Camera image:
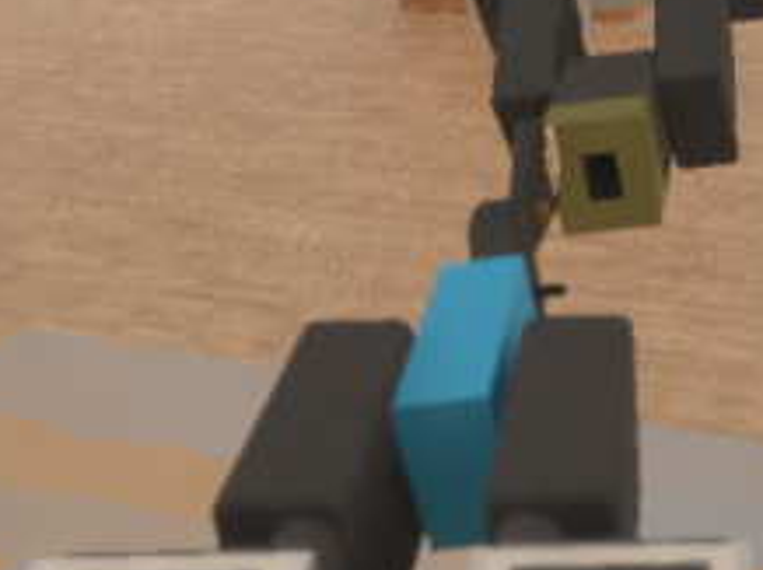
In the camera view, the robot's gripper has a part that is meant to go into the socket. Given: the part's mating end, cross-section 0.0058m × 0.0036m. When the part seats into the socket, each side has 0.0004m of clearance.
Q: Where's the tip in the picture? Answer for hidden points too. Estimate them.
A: [542, 149]
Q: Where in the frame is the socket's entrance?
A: [602, 177]
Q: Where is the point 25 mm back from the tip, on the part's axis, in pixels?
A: [520, 236]
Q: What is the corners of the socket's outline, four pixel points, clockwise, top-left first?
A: [580, 155], [614, 151], [623, 198], [590, 201]
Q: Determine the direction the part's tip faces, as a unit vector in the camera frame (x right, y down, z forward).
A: [-0.02, -0.46, 0.89]
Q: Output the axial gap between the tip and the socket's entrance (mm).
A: 4.2
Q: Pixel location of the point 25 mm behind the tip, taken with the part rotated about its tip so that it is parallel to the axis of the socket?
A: [507, 245]
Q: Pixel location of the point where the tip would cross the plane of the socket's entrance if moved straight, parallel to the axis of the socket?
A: [547, 135]
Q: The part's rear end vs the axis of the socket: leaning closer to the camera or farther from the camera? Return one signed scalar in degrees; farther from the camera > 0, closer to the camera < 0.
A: -4
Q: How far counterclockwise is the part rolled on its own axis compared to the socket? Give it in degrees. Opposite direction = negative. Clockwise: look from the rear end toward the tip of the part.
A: -1
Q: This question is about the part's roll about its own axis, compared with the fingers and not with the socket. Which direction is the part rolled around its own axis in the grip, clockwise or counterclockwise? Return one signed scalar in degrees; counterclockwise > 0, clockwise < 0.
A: 7
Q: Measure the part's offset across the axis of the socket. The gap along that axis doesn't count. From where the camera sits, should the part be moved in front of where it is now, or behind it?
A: behind
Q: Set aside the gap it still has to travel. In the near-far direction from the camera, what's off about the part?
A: It's too near the camera.
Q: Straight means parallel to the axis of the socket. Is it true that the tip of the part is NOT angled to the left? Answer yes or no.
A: no
